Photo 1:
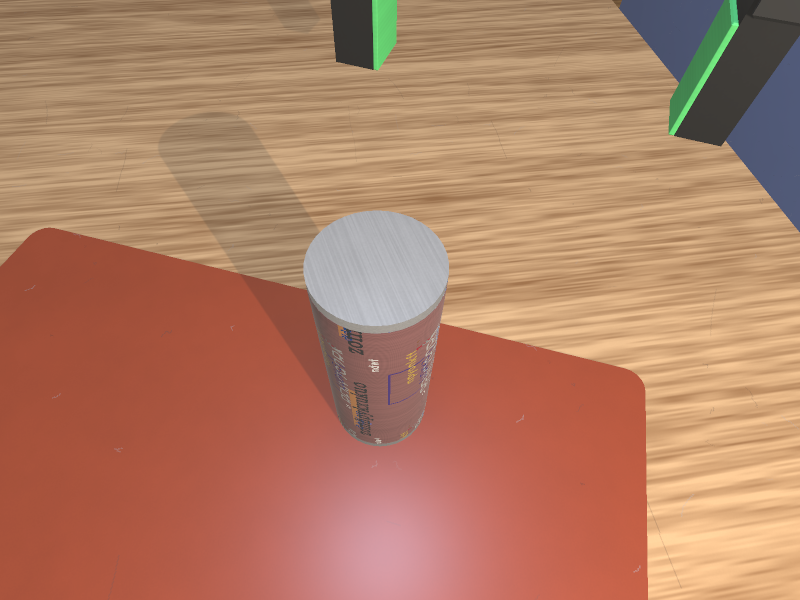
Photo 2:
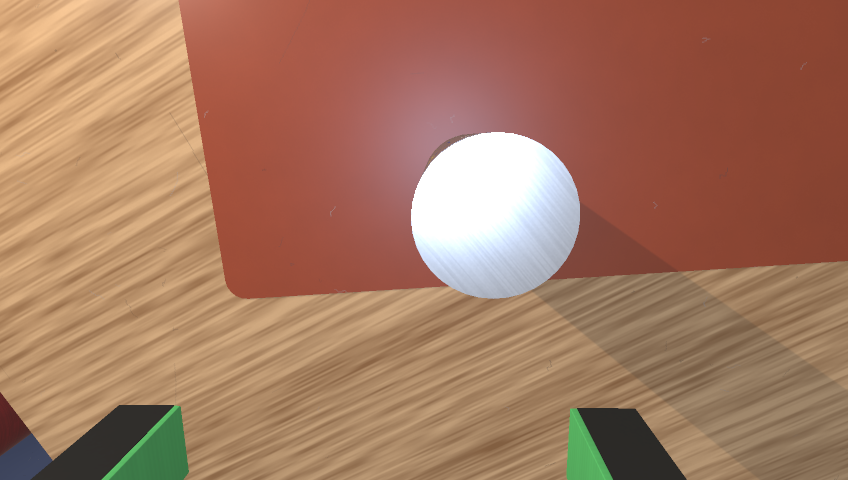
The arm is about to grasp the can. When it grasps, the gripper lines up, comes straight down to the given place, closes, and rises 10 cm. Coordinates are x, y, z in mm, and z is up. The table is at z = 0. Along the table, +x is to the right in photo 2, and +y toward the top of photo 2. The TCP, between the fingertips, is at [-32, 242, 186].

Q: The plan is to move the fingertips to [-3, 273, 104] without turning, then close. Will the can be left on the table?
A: No

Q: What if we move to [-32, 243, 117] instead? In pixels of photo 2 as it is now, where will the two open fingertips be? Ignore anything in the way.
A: [280, 320] and [518, 321]
